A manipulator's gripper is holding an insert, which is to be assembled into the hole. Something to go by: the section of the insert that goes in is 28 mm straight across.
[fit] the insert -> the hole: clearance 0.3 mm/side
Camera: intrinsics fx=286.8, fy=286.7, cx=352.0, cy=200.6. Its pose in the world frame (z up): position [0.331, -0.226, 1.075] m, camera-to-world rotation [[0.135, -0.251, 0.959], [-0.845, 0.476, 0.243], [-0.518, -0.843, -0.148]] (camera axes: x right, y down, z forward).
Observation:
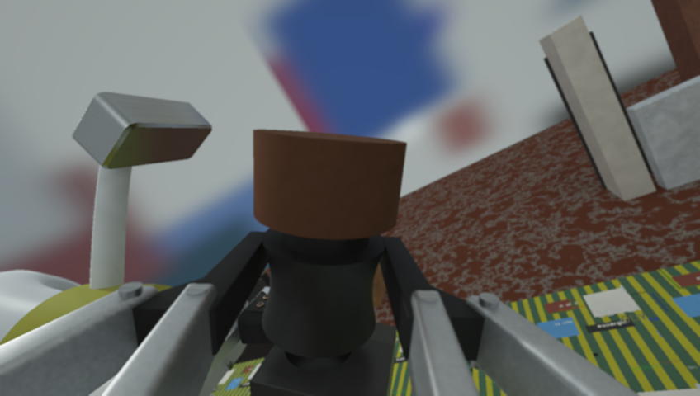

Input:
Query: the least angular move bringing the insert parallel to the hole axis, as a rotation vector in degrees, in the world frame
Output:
[-3, -1, 0]
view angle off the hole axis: 49 deg
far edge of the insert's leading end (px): [318, 317]
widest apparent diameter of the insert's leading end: 58 px
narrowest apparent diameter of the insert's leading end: 41 px
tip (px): [318, 335]
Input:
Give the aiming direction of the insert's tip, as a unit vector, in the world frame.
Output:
[-0.01, 0.59, -0.81]
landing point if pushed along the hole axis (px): [318, 343]
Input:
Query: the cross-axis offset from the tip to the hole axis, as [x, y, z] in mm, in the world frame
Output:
[0.1, -0.1, -0.1]
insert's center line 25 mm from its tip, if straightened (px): [318, 282]
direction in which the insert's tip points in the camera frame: [-0.08, 0.96, 0.25]
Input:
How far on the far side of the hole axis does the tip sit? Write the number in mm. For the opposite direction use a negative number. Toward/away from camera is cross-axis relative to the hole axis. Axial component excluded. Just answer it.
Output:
-0.1
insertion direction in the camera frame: [-0.02, 0.97, 0.26]
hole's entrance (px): [319, 343]
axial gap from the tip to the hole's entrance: 4.0 mm
